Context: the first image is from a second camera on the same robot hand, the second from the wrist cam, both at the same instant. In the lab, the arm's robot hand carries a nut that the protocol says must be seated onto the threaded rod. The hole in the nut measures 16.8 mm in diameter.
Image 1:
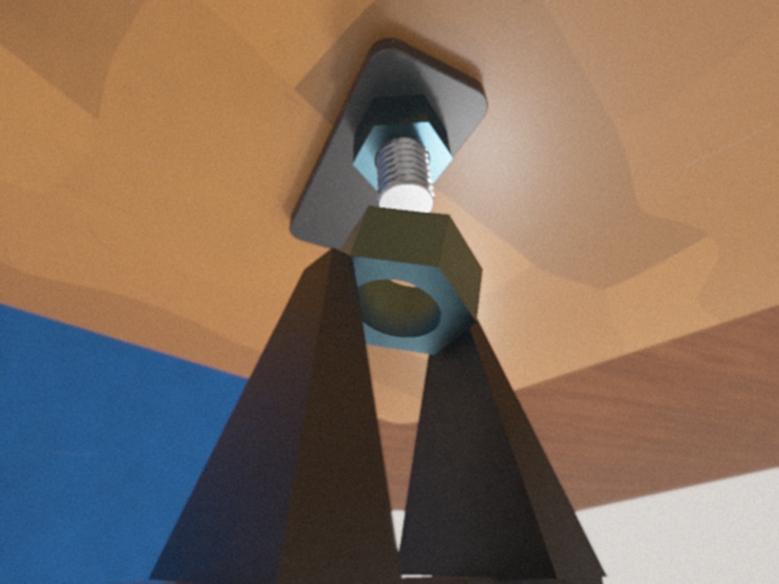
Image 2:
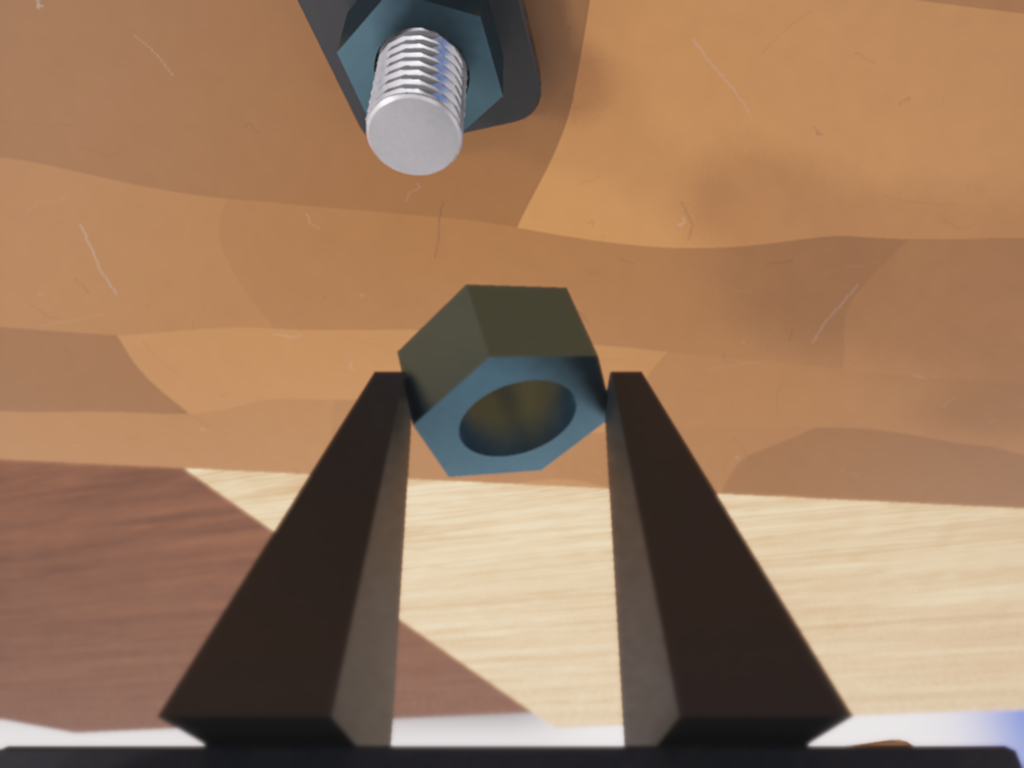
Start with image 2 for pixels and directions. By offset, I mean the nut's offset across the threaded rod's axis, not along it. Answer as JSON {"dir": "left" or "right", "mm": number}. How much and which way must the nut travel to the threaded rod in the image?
{"dir": "left", "mm": 15}
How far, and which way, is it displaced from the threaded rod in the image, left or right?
15 mm right
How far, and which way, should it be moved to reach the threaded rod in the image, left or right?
15 mm left
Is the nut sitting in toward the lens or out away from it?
out
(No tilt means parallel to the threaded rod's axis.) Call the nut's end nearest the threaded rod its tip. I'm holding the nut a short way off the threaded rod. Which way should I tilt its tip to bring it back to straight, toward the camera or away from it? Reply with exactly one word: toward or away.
toward
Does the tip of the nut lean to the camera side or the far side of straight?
It leans to the far side, by 7°.
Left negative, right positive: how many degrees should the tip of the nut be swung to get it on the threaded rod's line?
14°
